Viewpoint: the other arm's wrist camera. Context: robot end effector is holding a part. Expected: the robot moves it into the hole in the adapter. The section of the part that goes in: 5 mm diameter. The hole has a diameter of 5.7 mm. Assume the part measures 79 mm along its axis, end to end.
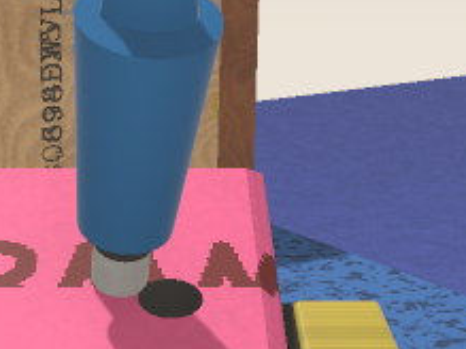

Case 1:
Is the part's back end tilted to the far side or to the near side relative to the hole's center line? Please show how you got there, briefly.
Tip at [118, 279]
20 mm back along its center line: [140, 85]
If it were straight, that would be at [121, 75]
The difference has a component of 8.7 px to the near side
At about 6.45 px/mm, that's 8.7 / 6.45 = 1.3 mm
Its back end leans asin(1.3 / 20) = 4° that way, so its tip points to the far side
Final answer: near side
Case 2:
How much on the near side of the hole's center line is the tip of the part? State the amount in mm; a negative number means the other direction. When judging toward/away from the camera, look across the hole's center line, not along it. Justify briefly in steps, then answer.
Tip at [118, 279], hole at [170, 298]
Gap along the axis ≈ 0.4 mm
Pushed straight in, it lands at [118, 282]
Its miss has a component of 14.3 px to the far side
Scale that way ≈ 6.93 px/mm
Offset = 14.3 / 6.93 = 2.1 mm
Final answer: -2.1
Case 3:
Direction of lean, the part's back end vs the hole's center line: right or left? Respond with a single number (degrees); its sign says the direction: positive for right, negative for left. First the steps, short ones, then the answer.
Tip at [118, 279]
20 mm back along its center line: [140, 85]
If it were straight, that would be at [121, 75]
The difference has a component of 19.5 px right
At about 12.66 px/mm, that's 19.5 / 12.66 = 1.5 mm
Its back end leans asin(1.5 / 20) = 4° that way, so its tip points left
Final answer: 4
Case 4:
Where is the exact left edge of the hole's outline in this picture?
[137, 297]
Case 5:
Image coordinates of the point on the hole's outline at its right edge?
[203, 299]
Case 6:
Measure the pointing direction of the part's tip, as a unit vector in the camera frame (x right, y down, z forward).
[-0.07, 0.69, 0.72]
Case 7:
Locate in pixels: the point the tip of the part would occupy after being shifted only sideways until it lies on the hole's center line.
[170, 294]
